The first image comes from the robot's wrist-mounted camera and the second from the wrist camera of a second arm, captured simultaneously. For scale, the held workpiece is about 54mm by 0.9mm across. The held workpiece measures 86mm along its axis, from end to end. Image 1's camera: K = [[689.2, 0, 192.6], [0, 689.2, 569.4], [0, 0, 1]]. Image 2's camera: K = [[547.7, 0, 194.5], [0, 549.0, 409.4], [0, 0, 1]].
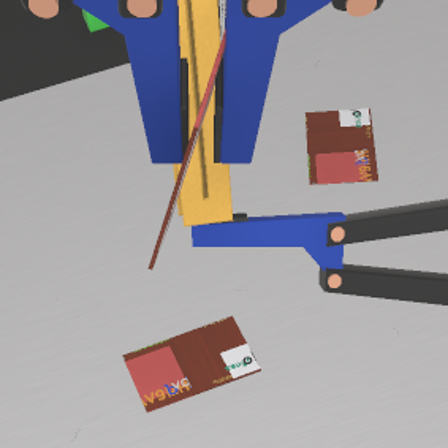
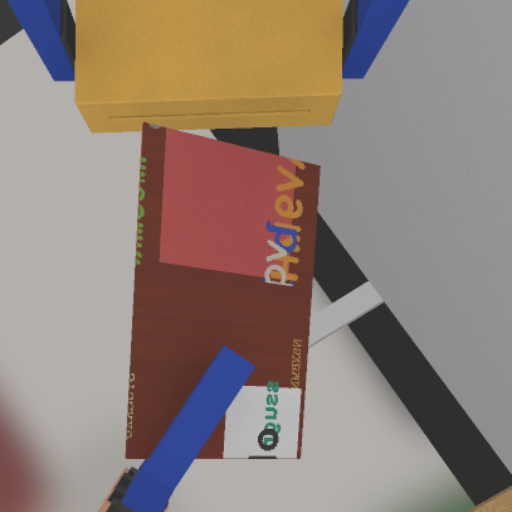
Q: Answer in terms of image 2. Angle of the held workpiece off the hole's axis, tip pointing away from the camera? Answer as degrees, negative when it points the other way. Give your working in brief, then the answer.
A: If it were straight, the held workpiece would be seen about 65° from end-on
It's seen about 67° from end-on
Its back end leans 67 - 65 = 2° away from the camera, so its tip points toward the camera
Answer: -2
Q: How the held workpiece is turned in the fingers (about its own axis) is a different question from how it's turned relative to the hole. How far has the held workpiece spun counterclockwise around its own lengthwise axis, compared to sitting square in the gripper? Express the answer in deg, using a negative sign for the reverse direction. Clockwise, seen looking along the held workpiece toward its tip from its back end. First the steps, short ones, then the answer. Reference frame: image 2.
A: Across its tip, its midline runs from (148, 123) to (315, 164)
Square in the fingers, that would run from (143, 138) to (330, 152)
So it's rolled about 21° clockwise
Answer: -21
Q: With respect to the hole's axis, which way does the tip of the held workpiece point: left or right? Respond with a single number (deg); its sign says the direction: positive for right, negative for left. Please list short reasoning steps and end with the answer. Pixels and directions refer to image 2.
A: Tip at (237, 145)
50 mm back along its center line: (226, 329)
If it were straight, that would be at (236, 329)
The difference has a component of 9.7 px left
At about 3.63 px/mm, that's 9.7 / 3.63 = 2.7 mm
Its back end leans asin(2.7 / 50) = 3° that way, so its tip points right
Answer: +3
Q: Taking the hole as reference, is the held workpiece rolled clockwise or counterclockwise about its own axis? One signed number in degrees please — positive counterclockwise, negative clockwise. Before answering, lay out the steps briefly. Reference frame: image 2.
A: Across its tip, its midline runs from (148, 123) to (315, 164)
Matched to the hole, that would run from (144, 143) to (332, 147)
So it's rolled about 27° clockwise
Answer: -27
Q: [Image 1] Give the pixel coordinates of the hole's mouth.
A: (196, 94)
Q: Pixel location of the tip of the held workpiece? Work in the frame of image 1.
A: (199, 128)
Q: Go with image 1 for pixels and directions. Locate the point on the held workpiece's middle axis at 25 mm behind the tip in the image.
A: (198, 127)
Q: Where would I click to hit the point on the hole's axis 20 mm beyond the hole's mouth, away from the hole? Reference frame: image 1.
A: (199, 95)
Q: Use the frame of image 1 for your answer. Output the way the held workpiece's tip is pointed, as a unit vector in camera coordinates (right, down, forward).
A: [0.01, -0.53, 0.85]
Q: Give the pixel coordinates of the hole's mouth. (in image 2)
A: (207, 115)
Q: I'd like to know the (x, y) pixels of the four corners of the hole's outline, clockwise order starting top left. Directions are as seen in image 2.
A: (112, 117), (305, 110), (304, 113), (113, 119)
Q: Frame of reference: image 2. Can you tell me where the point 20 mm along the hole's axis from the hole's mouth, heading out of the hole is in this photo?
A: (207, 189)
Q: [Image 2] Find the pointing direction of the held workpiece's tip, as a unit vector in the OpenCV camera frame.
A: [0.06, -1.00, -0.05]
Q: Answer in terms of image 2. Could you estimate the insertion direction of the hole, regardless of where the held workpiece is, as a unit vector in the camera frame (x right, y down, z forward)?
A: [0.01, -1.00, -0.01]
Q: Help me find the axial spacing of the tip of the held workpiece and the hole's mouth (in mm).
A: 8.2
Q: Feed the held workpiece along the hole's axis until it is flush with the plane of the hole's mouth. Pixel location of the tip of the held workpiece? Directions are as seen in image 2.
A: (237, 115)
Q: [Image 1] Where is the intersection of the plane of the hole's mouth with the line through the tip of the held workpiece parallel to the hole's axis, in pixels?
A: (198, 127)
